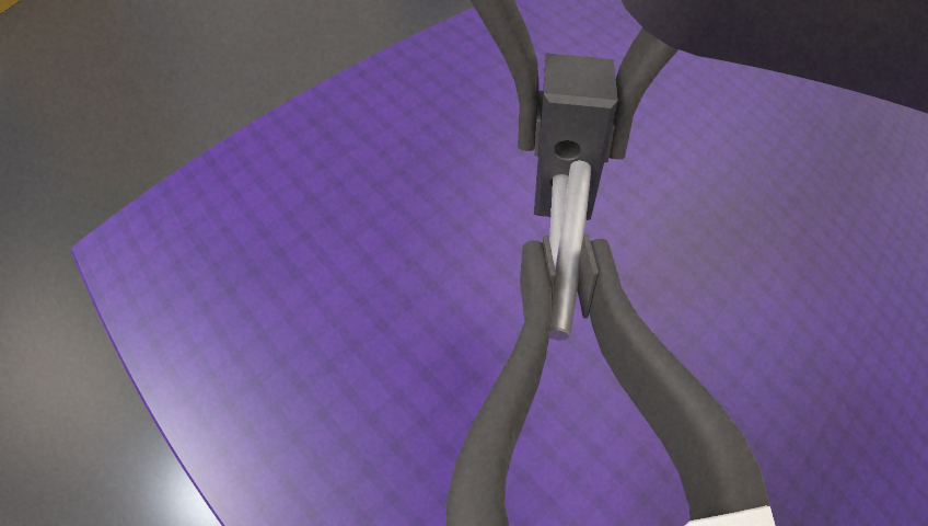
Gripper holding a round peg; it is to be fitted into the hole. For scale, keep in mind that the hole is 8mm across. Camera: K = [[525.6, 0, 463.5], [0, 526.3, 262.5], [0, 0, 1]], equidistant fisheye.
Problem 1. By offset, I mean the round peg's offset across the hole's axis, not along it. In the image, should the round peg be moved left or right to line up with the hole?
Left
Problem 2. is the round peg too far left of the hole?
no
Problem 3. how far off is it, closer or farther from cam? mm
farther, 6.8 mm
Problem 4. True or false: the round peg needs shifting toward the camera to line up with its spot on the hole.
True
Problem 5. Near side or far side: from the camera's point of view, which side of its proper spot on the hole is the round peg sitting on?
Far side
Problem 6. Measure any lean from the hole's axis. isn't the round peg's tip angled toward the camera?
no
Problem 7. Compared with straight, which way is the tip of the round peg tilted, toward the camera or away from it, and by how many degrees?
Away from the camera, 3°
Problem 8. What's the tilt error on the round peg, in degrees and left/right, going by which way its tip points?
5° right
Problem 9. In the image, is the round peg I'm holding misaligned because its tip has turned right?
Yes
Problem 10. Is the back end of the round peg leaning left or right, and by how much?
Left, 5°
